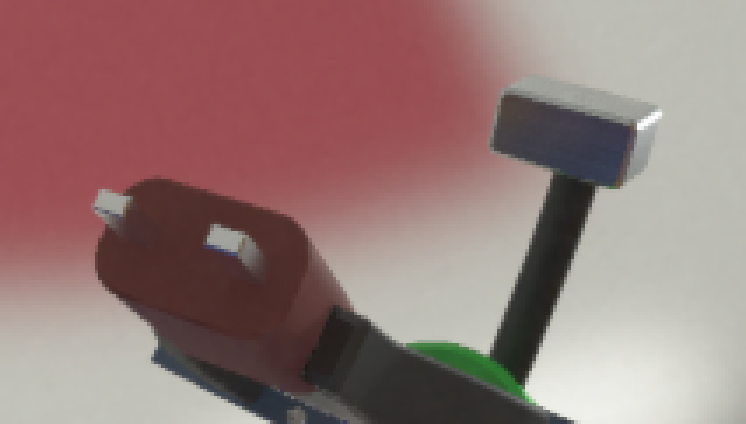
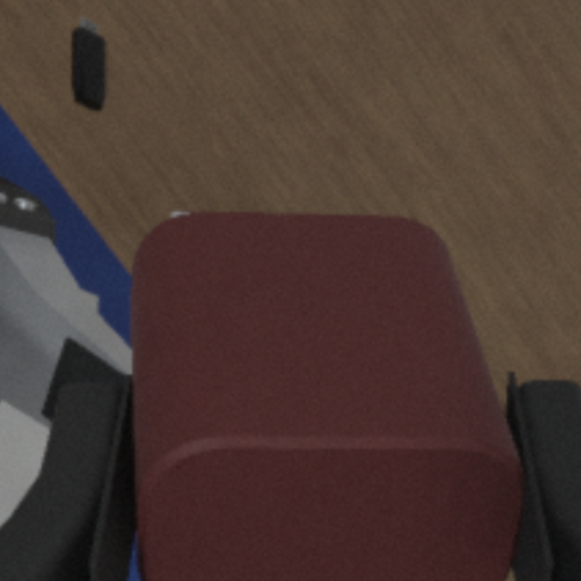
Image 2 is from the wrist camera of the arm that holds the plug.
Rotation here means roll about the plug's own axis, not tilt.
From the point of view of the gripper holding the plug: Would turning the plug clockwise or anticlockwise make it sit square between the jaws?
anticlockwise

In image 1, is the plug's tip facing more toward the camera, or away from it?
toward

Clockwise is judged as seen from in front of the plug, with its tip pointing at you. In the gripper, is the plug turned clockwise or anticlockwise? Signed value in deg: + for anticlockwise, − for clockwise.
5

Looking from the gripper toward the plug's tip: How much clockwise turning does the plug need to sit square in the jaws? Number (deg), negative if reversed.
-5
